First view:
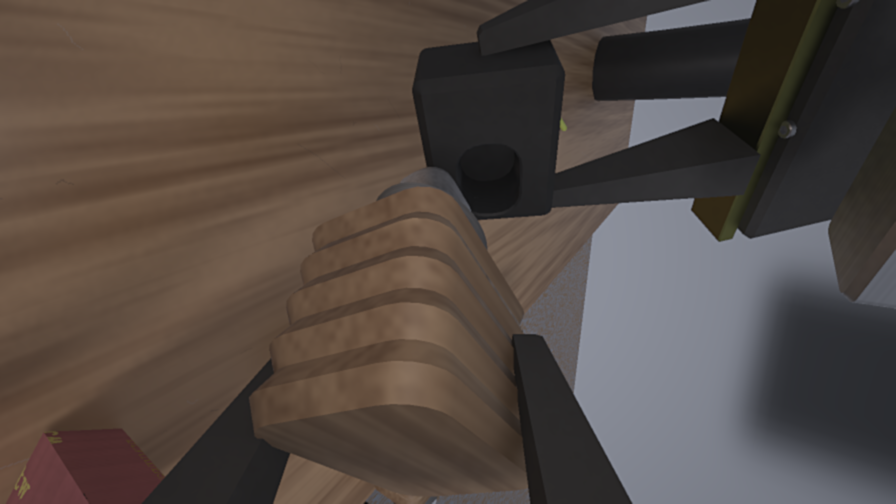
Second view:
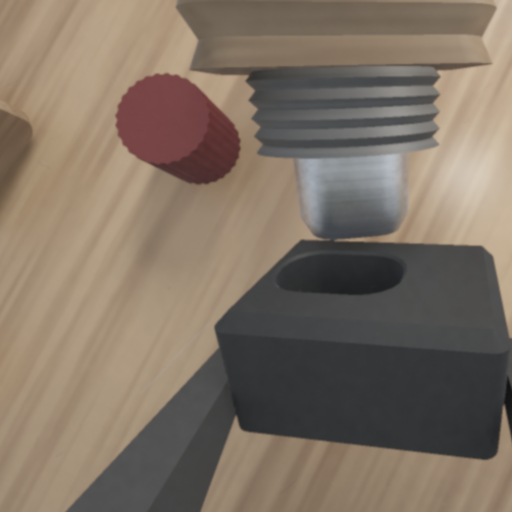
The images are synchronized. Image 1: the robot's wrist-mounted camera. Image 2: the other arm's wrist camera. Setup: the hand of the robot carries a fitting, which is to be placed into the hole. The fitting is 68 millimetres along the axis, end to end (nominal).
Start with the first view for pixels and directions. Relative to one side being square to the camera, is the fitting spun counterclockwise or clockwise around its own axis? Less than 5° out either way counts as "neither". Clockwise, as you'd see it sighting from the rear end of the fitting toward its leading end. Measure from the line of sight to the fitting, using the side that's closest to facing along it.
counterclockwise

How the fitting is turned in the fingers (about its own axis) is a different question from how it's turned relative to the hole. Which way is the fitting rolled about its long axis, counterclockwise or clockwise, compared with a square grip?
counterclockwise

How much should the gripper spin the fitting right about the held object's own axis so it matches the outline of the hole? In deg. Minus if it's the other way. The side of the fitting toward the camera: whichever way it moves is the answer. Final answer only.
20

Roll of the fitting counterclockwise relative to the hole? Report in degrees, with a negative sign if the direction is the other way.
20

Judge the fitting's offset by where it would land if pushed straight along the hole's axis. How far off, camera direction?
2.0 mm too far from the camera.

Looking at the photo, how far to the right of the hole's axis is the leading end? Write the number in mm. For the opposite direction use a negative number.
-15.2

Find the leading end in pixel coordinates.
(435, 195)

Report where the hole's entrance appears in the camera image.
(489, 183)

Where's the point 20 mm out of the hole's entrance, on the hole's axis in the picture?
(493, 232)

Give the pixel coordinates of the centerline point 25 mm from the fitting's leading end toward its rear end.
(430, 261)

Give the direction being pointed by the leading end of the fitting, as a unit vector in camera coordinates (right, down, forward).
[0.03, -0.73, 0.68]

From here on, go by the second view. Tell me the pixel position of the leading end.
(356, 227)

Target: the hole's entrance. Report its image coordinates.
(340, 269)

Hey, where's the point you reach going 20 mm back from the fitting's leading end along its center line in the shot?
(349, 133)

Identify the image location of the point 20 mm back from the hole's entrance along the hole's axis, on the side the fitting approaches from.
(330, 163)

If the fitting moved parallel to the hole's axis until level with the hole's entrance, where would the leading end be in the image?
(357, 240)

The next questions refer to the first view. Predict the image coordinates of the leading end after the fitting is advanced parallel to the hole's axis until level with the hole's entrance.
(436, 188)
